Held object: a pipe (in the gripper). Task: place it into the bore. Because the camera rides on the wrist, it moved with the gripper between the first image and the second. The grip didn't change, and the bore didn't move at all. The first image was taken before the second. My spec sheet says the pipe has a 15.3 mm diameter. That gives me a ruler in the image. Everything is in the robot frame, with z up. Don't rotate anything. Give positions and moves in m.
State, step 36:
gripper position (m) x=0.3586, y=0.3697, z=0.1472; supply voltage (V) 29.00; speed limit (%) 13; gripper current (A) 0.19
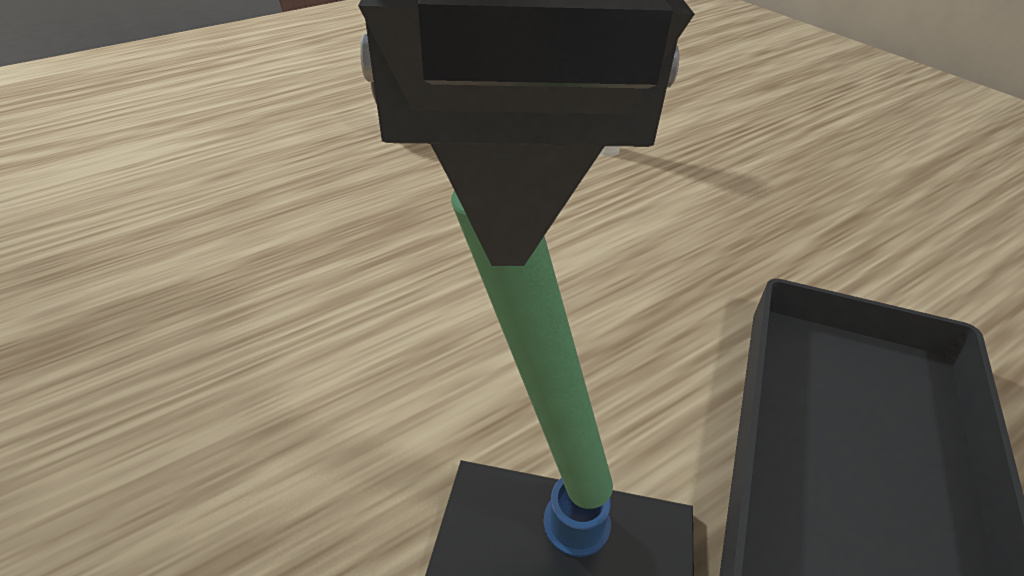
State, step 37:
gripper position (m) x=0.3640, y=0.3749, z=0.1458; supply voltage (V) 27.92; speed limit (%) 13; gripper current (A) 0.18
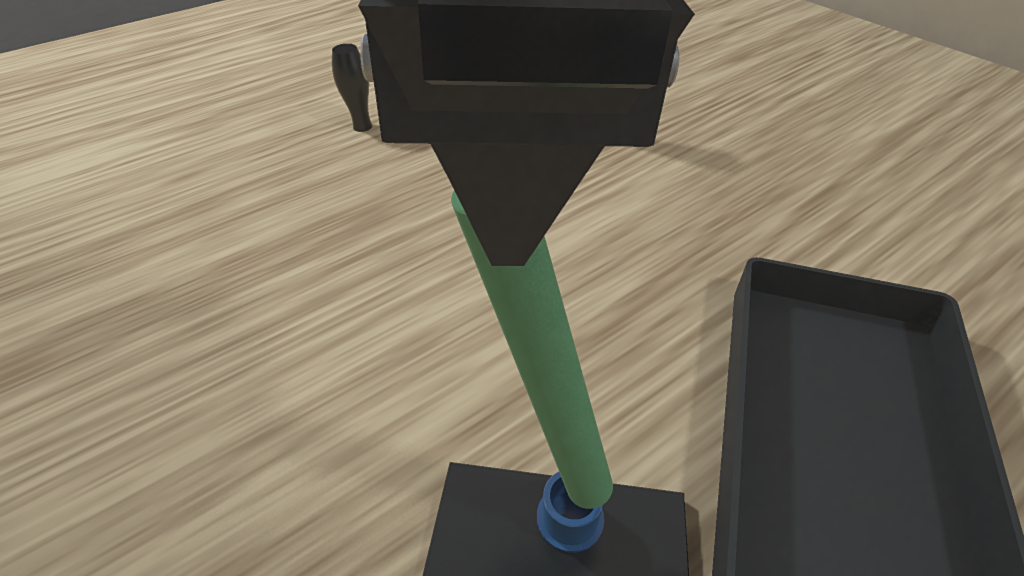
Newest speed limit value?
13%

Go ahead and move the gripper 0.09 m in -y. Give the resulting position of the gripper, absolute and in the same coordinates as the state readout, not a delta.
x=0.3640, y=0.2849, z=0.1458

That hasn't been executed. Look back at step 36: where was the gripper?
x=0.3586, y=0.3697, z=0.1472
